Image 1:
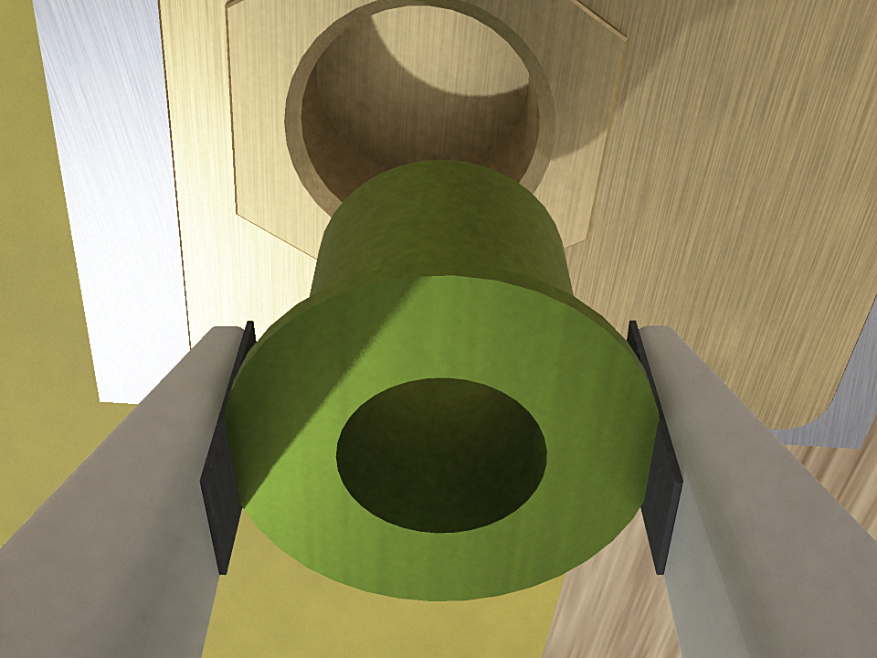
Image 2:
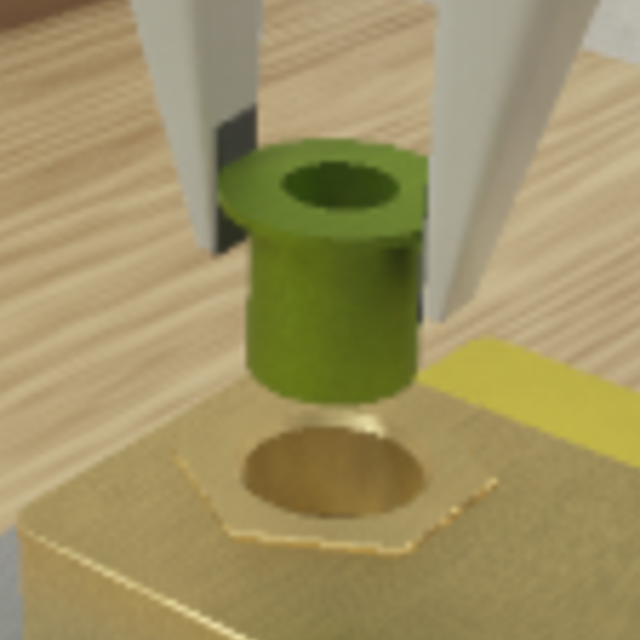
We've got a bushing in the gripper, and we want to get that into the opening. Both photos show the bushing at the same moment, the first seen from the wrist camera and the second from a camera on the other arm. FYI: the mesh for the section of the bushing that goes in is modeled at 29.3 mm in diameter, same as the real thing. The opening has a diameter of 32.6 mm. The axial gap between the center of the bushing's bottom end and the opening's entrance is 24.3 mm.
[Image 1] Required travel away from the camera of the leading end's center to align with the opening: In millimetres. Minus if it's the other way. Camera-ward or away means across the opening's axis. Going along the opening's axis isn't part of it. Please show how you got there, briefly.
Image 1: leading end at (441, 273), opening at (420, 132)
Image 2: leading end at (332, 363), opening at (333, 462)
Let g be the gap along the axis, d the offset away from image 1's camera, and s the offset to the right in image 1
s ≈ 3.1 mm
In image 1 it looks 16.2 mm out along the axis: 0.4 g + 0.92 d - 0.03 s = 16.2
In image 2 it looks 16.7 mm out along the axis: 0.85 g - 0.44 d - 0.27 s = 16.7
Solving: g = 24.3 mm, d = 7.1 mm
So: -7.1
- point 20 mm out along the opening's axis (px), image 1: (417, 202)
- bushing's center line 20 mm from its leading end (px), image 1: (441, 378)
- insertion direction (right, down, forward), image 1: [0.00, -0.58, 0.81]
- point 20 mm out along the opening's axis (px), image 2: (338, 363)
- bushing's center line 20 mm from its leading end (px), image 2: (337, 254)
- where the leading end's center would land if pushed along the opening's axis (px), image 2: (326, 485)
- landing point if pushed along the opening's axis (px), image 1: (441, 181)
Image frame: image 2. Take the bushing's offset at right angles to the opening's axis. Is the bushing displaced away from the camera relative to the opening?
No
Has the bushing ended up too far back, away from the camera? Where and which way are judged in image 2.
No
